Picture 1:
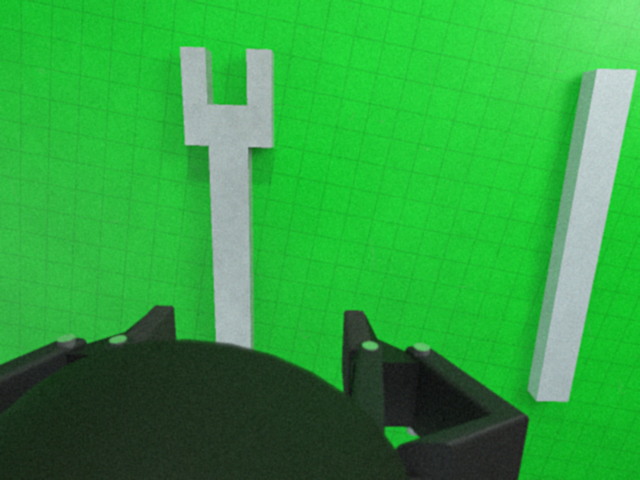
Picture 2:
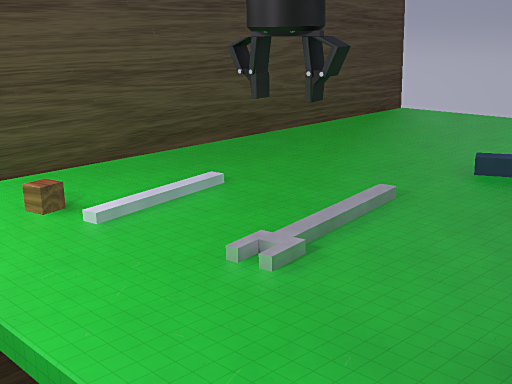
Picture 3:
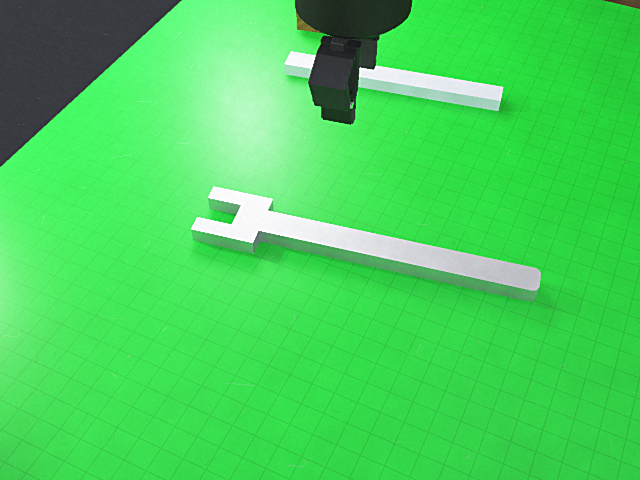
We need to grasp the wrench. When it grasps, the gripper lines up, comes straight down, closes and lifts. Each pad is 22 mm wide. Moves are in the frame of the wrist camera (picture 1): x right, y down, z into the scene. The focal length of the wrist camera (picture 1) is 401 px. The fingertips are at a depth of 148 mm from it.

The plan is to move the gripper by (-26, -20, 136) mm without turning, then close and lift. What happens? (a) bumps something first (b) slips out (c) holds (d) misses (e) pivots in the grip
c

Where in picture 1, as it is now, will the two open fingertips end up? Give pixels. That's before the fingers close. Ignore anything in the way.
(208, 261) and (294, 264)

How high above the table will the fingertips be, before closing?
4 mm

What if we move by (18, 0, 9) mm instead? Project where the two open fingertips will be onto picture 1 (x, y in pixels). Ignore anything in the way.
(230, 330) and (386, 334)

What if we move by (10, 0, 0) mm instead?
(202, 336) and (368, 340)
